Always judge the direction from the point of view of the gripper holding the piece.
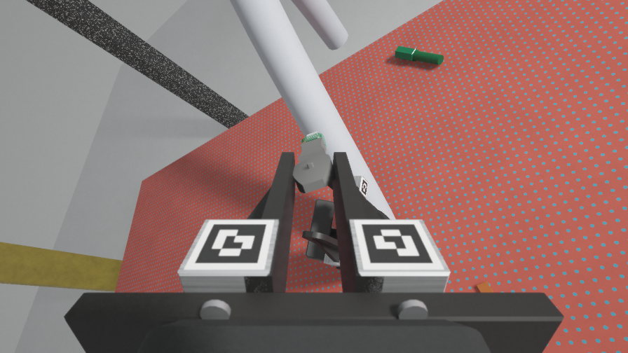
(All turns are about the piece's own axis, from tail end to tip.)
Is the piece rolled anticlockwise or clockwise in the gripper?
anticlockwise
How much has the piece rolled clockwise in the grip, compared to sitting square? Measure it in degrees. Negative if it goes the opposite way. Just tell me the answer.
-19
